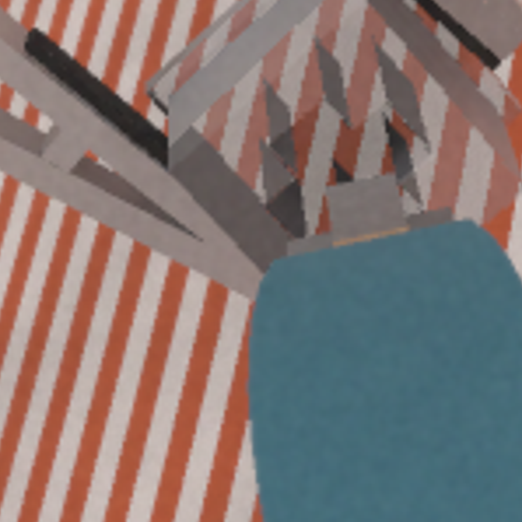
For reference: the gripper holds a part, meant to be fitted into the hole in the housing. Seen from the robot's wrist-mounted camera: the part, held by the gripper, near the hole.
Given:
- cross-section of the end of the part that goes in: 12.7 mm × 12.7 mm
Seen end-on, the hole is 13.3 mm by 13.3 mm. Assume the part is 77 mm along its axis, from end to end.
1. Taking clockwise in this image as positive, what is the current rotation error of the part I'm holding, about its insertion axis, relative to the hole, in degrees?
+29°

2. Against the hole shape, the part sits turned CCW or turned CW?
CW

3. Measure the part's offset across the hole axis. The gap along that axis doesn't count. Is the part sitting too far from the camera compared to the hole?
No

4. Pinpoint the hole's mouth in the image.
(348,180)

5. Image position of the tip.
(373,254)

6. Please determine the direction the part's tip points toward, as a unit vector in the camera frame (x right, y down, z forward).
[0.01, -0.55, 0.84]

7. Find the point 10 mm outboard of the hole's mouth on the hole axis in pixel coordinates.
(355,224)

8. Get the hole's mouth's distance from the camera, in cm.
21.4 cm

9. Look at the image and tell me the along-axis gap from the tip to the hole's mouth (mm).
20.5 mm

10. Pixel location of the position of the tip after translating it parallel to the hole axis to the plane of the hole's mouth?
(356,161)

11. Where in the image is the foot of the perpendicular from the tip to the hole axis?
(364,274)
